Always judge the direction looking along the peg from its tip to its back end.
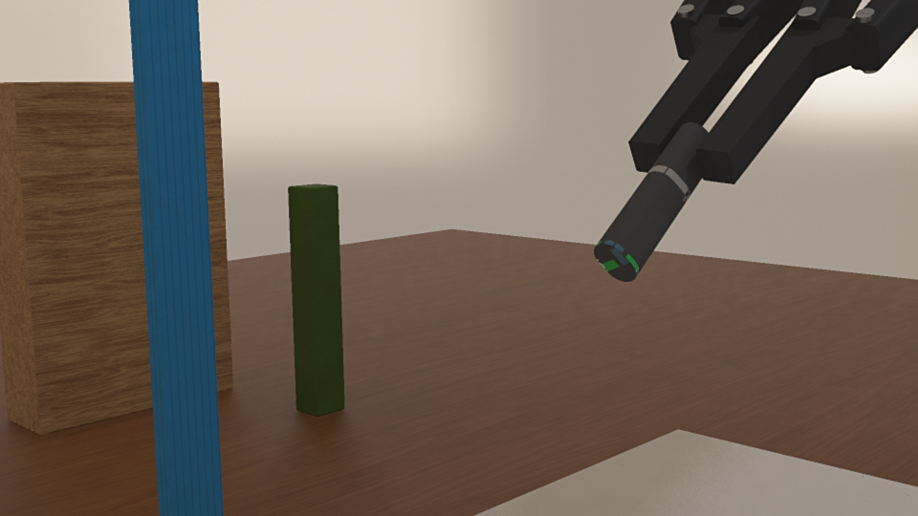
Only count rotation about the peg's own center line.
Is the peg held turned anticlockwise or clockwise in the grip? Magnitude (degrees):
30.4° anticlockwise

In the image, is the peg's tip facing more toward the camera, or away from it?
Toward
